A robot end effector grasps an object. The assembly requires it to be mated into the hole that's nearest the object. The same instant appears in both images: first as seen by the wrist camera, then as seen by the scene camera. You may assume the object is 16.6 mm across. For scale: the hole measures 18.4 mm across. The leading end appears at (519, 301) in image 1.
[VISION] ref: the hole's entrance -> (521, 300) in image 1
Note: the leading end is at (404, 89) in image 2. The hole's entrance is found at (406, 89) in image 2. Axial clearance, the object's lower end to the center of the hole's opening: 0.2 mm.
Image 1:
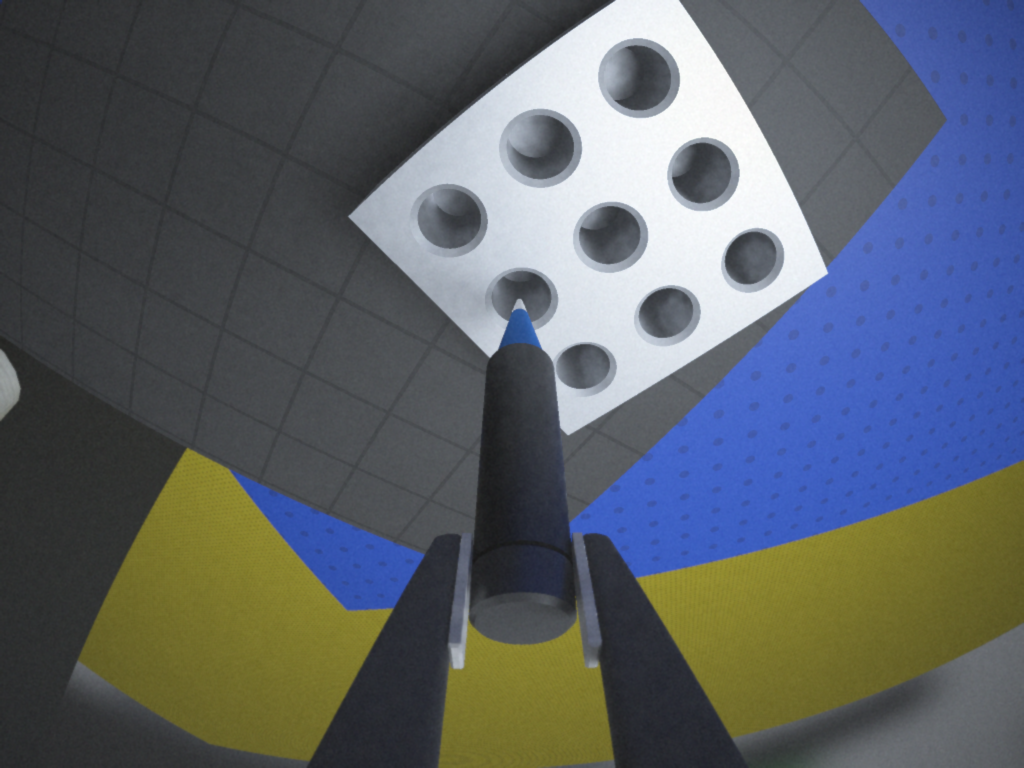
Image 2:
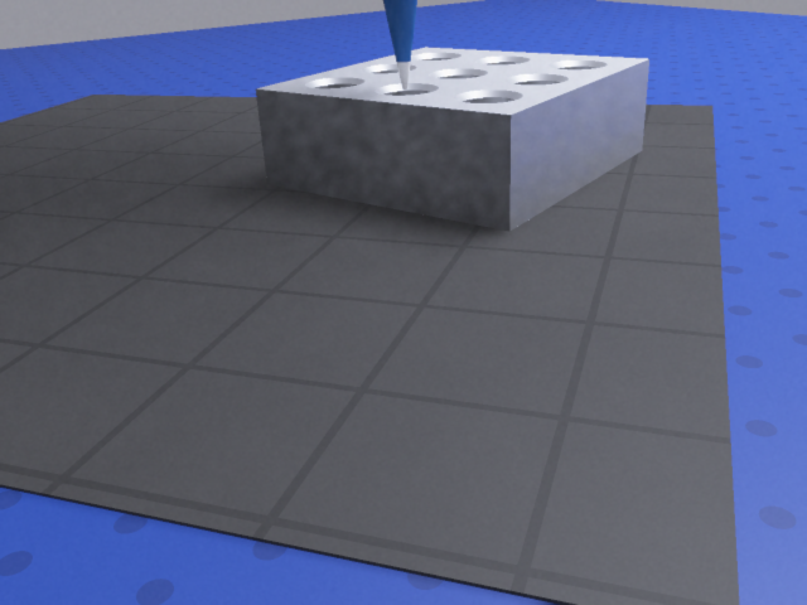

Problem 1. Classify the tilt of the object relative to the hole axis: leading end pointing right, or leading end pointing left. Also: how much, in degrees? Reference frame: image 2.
0 degrees
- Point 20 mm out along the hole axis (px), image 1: (522, 334)
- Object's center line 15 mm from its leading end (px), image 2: (402, 44)
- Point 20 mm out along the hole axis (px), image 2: (404, 29)
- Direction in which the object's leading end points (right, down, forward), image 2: [0.05, 0.90, 0.43]
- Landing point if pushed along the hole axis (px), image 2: (404, 89)
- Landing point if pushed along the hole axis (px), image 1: (519, 301)
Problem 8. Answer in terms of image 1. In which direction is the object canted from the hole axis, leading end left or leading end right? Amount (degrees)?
0 degrees
